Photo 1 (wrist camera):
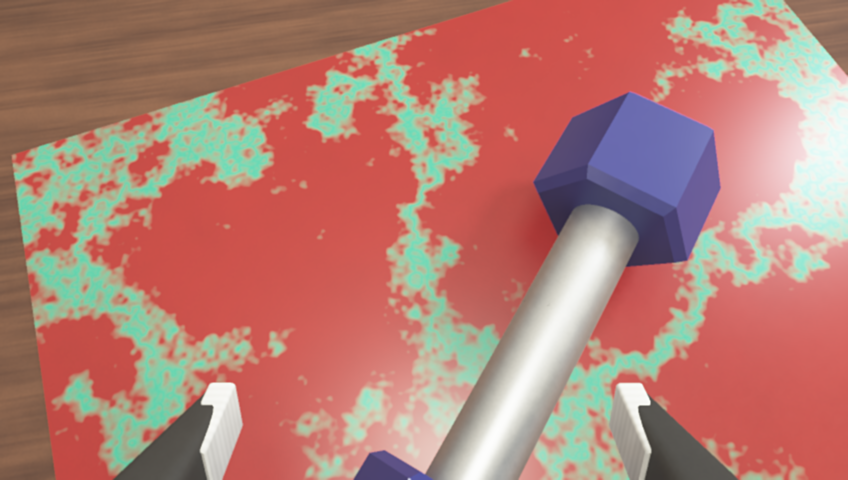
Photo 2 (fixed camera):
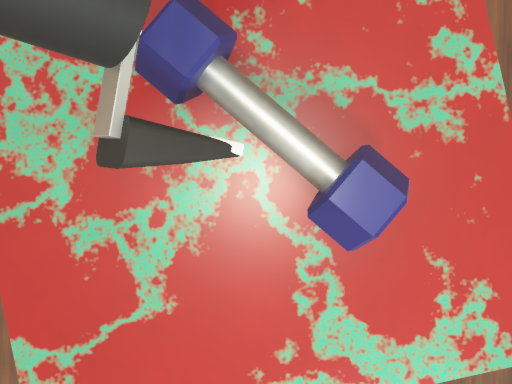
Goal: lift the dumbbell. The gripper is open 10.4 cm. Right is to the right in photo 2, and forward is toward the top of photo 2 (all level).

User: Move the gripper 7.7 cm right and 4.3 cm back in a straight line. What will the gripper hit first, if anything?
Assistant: The dumbbell
